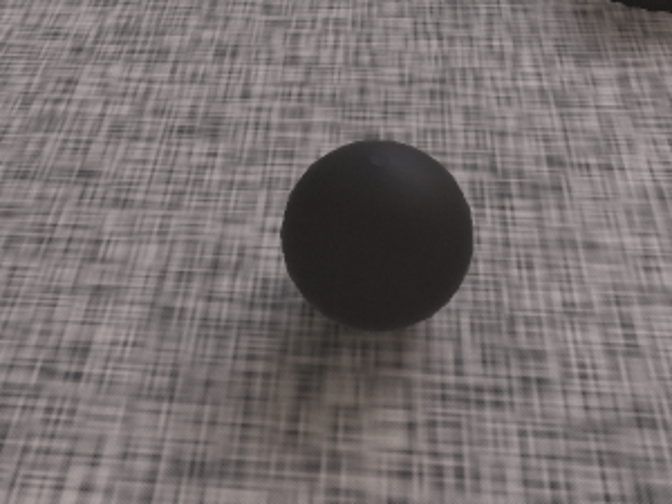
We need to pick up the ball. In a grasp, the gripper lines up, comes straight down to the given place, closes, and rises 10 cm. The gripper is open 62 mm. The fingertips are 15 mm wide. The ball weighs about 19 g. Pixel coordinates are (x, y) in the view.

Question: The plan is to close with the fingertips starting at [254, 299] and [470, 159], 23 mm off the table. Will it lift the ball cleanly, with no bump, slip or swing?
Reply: Yes.
